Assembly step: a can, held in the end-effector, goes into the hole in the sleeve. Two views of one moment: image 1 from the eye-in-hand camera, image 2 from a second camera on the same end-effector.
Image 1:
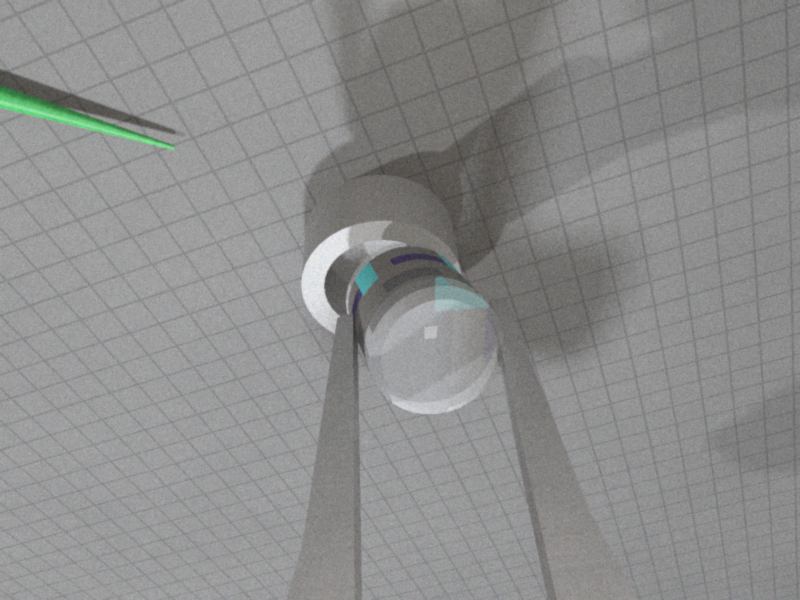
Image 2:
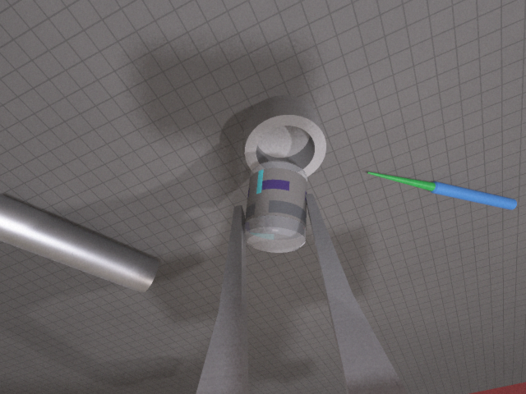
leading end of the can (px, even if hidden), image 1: [402, 295]
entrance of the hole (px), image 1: [382, 286]
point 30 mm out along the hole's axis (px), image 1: [386, 372]
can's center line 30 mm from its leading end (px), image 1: [432, 344]
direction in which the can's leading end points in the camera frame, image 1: [-0.20, -0.33, 0.92]
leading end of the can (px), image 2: [278, 174]
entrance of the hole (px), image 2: [285, 151]
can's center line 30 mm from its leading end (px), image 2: [274, 231]
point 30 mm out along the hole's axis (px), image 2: [292, 190]
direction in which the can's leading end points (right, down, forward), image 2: [0.08, -0.88, 0.47]
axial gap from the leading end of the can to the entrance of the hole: 10 mm
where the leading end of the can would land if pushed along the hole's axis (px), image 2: [277, 161]
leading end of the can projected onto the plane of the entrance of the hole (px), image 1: [399, 269]
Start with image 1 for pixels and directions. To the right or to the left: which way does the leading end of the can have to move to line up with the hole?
left
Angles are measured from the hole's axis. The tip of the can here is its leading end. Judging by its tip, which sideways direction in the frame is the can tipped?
Left
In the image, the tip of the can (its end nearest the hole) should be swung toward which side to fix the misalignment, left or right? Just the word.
right
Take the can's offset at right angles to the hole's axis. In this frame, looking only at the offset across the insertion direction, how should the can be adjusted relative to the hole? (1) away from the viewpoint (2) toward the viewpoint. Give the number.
1
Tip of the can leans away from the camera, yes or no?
Yes
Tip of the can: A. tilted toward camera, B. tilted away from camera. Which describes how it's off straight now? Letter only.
B
